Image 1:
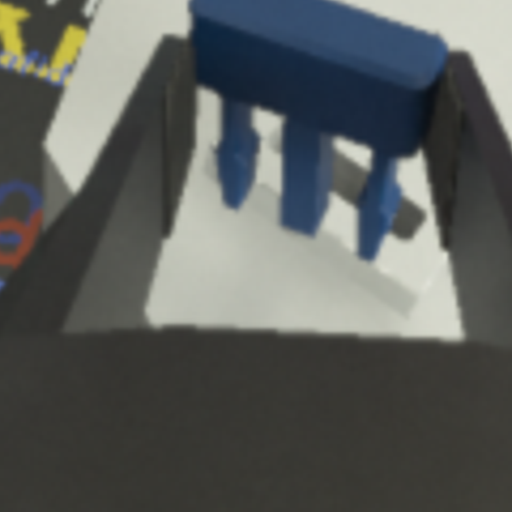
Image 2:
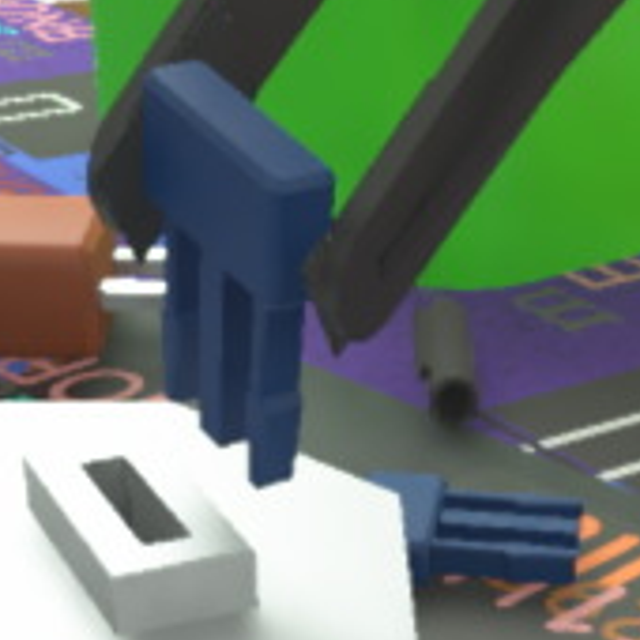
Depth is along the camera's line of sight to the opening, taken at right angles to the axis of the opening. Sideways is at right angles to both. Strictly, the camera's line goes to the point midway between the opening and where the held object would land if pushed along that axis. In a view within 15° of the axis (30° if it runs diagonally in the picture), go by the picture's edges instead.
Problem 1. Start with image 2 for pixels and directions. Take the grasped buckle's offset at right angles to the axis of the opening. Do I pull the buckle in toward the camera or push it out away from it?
Pull it in toward the camera, 3.8 mm.
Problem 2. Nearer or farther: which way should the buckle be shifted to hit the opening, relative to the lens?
Nearer
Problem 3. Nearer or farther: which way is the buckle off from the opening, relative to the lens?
Farther
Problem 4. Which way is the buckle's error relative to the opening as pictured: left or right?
Right
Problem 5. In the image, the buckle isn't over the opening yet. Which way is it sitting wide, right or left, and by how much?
Right, 12.6 mm
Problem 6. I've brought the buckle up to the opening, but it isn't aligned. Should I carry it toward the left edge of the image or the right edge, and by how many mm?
The left edge, 12.6 mm
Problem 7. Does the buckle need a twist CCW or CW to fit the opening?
It needs a 9.8° twist CW.
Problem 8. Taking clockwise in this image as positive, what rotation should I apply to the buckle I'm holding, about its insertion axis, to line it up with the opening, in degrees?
+9.8°
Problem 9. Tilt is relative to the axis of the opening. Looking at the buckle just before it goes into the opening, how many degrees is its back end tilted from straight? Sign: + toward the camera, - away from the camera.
+11.0°
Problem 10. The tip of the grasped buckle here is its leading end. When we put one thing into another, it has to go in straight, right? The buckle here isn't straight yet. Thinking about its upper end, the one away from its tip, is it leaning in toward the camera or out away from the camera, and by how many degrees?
In toward the camera, 11.0 degrees.
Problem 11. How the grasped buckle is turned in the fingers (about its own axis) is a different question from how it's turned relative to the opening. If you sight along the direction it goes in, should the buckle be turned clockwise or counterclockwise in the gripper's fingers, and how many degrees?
Counterclockwise, 21.4 degrees
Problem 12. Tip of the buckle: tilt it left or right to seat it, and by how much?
Right by 3.6°
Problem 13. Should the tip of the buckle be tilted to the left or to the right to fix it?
The tip should be tilted to the right.
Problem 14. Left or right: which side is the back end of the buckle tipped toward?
Right
